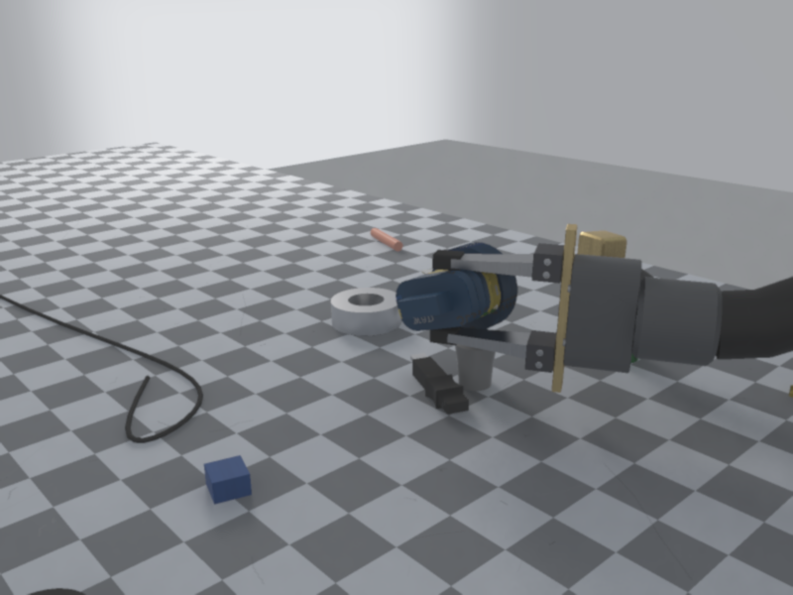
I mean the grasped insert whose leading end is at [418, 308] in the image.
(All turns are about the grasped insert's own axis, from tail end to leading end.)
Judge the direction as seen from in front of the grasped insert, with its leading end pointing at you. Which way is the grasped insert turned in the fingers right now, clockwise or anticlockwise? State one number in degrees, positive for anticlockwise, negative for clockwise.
19

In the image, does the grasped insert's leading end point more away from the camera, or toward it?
toward

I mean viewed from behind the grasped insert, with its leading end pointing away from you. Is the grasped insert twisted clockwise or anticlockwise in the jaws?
clockwise
